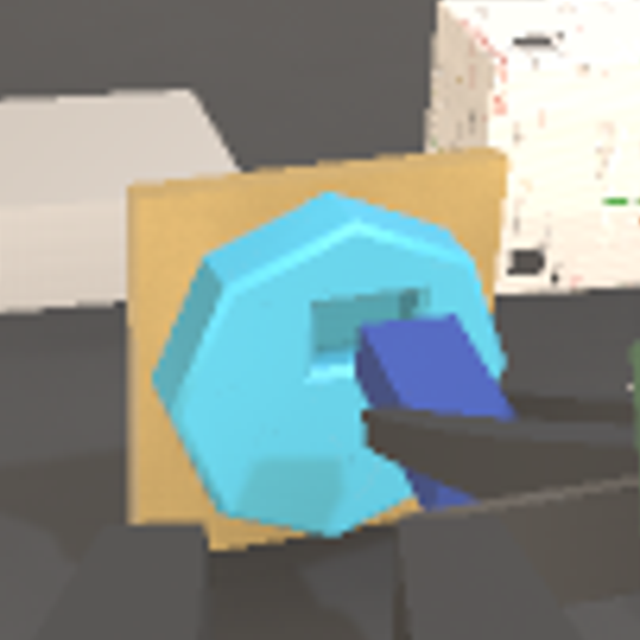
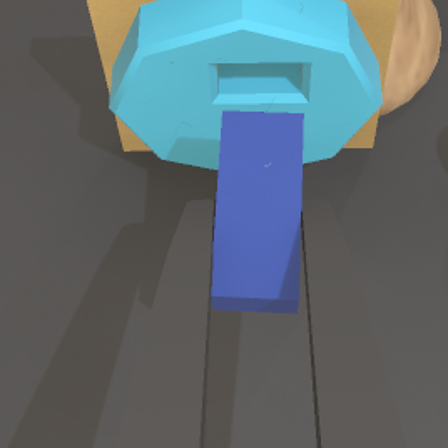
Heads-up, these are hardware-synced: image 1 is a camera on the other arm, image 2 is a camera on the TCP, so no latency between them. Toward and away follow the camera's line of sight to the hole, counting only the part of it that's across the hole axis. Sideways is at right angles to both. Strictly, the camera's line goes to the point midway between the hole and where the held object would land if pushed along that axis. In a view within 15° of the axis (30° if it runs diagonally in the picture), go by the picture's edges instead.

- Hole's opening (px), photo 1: [368, 334]
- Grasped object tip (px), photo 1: [404, 344]
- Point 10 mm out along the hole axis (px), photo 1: [390, 363]
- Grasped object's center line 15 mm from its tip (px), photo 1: [435, 400]
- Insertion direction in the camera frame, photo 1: [-0.35, -0.56, 0.75]
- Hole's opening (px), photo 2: [259, 83]
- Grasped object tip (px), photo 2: [263, 122]
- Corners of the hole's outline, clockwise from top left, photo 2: [216, 68], [303, 66], [301, 99], [218, 100]
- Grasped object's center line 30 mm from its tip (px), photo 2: [256, 262]
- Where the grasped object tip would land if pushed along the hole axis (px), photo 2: [262, 69]
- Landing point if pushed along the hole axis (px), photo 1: [373, 306]
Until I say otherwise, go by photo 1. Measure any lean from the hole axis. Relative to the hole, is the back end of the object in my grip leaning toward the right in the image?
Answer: No
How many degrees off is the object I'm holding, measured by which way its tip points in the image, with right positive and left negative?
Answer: 7°
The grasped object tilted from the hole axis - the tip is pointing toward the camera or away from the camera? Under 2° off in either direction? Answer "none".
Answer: Toward
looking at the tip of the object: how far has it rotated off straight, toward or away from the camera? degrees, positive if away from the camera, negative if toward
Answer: -4°
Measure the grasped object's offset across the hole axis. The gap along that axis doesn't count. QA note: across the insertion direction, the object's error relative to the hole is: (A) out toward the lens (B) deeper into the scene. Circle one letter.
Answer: A
